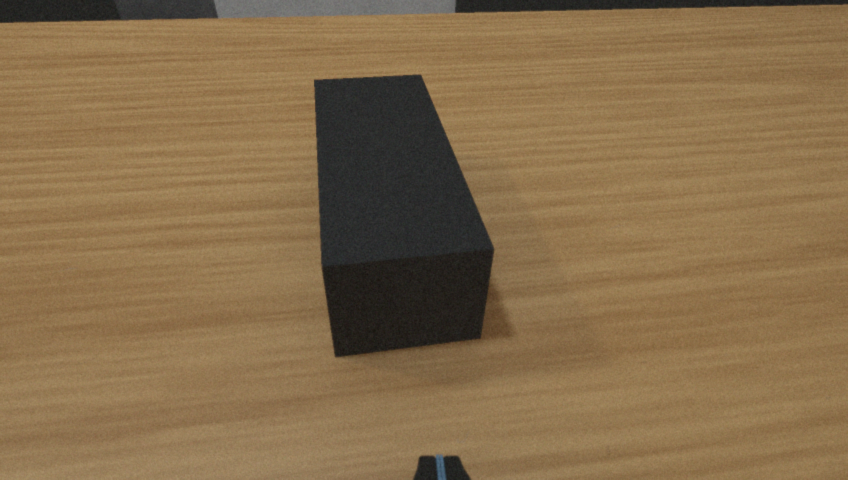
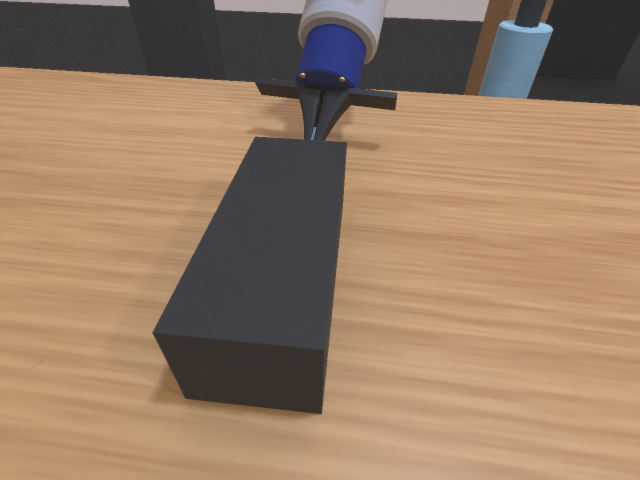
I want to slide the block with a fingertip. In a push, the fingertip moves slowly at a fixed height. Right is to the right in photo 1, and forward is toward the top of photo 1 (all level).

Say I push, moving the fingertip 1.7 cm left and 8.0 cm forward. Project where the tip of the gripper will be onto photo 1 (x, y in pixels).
(397, 292)

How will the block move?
It slides along with almost no turn.
